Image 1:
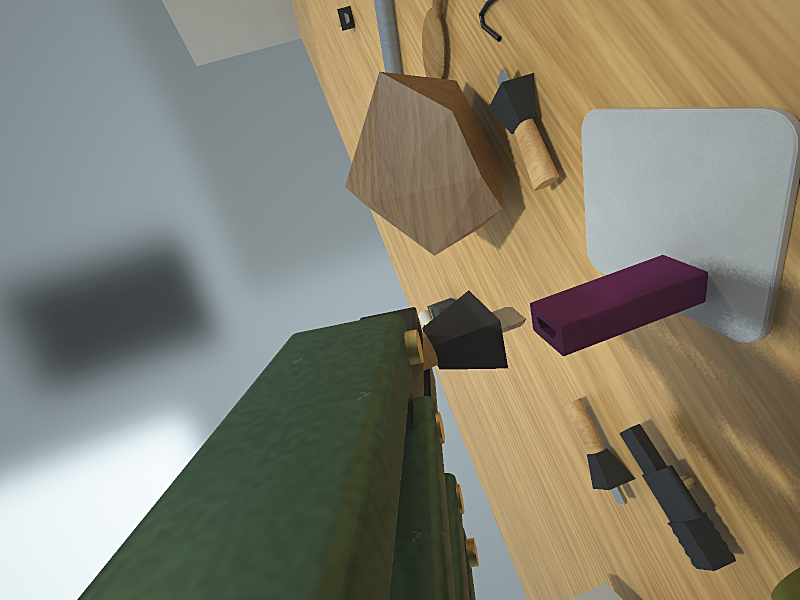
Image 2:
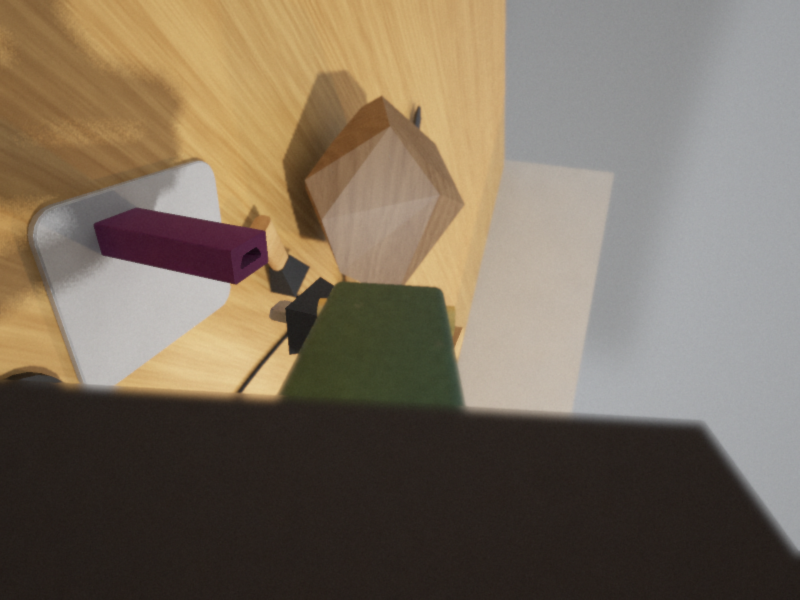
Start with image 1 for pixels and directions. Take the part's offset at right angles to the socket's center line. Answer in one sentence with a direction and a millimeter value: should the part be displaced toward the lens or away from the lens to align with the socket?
It should be displaced 9.7 mm away from the lens.
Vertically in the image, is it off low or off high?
High
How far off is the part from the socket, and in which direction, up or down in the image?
5.1 mm up
